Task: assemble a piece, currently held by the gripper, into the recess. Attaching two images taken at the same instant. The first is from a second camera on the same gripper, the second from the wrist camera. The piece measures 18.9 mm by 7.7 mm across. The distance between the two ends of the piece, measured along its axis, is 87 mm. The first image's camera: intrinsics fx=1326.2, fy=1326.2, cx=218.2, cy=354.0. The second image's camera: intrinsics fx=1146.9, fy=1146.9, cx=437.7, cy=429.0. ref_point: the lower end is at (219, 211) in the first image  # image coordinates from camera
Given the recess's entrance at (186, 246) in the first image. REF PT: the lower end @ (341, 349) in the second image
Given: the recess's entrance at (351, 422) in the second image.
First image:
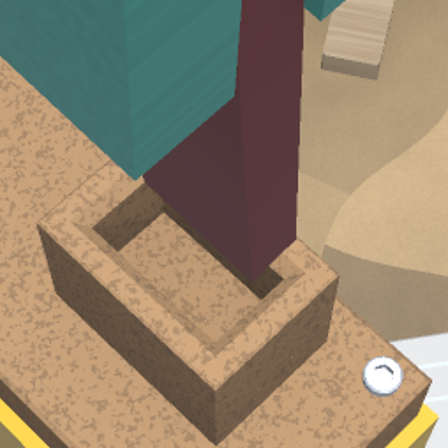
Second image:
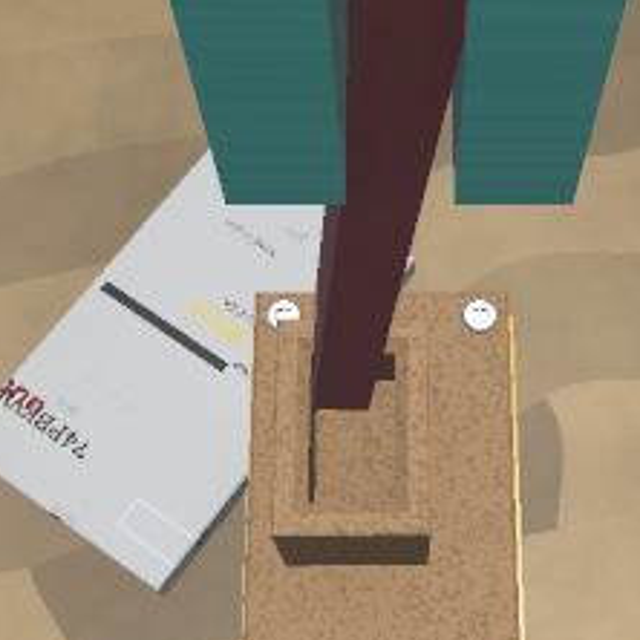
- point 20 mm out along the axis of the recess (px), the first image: (182, 174)
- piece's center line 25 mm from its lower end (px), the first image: (209, 129)
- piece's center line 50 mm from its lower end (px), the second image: (377, 141)
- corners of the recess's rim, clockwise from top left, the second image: (310, 348), (395, 348), (395, 500), (306, 500)
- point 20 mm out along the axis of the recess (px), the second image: (345, 378)
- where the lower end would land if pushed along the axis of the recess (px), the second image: (346, 388)
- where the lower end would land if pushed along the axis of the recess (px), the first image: (219, 269)
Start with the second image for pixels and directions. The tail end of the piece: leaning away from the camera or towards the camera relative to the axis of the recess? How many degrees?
away, 2.6°
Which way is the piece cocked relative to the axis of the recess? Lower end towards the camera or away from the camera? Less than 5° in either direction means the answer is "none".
none
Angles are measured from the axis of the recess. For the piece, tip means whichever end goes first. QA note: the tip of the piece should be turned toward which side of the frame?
Right
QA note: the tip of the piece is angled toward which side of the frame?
Left
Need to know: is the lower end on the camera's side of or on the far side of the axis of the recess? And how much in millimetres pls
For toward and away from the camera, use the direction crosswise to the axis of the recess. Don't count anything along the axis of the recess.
far side, 6 mm
